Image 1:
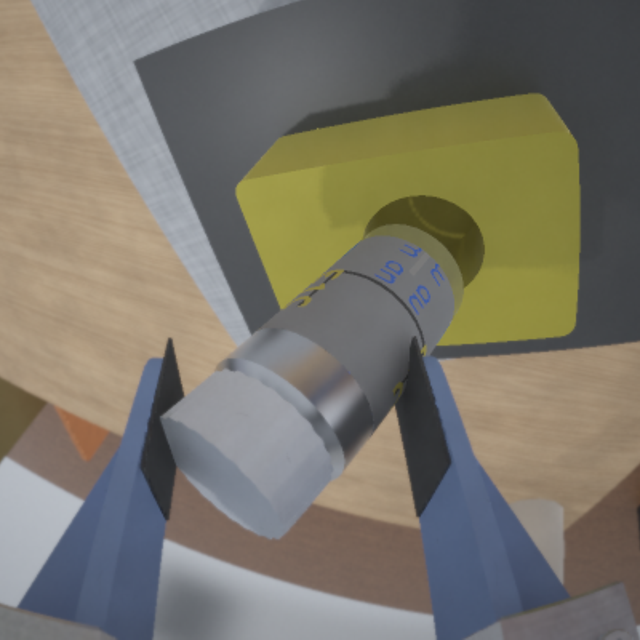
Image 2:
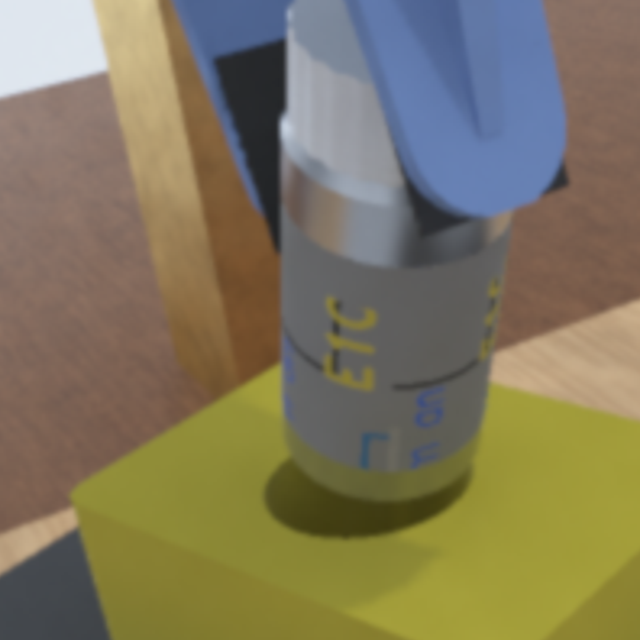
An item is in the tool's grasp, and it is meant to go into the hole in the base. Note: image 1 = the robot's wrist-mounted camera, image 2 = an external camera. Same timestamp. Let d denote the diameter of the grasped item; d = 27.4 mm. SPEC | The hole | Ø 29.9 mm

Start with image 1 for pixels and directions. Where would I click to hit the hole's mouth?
(422,251)

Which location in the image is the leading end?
(411,274)

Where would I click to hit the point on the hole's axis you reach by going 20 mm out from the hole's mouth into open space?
(415,305)

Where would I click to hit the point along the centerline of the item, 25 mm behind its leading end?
(355,338)

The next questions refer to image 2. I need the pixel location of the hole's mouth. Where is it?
(368,479)

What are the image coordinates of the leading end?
(381,435)

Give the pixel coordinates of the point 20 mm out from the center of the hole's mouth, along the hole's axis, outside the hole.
(346,352)

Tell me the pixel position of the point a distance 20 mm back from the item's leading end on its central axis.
(388,328)

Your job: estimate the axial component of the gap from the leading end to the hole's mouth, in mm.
7.0

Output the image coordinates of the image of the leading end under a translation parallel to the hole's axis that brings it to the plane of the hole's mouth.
(388,478)

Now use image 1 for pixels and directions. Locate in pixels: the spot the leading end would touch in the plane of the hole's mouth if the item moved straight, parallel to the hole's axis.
(413,257)

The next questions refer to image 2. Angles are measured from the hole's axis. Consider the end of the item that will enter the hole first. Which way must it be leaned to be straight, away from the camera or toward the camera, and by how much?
Toward the camera, 18°

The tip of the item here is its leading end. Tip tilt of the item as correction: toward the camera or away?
As correction, the tip should be tilted 18° toward the camera.

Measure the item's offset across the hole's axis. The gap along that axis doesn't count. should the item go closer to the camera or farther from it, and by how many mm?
farther from the camera, 0.7 mm

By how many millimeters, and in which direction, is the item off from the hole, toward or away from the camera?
0.7 mm toward the camera

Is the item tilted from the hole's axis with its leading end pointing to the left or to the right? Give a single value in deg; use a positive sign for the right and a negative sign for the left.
-9

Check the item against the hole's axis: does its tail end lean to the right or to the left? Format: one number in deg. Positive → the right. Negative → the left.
9

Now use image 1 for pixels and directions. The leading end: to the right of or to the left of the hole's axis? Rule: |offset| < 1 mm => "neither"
left
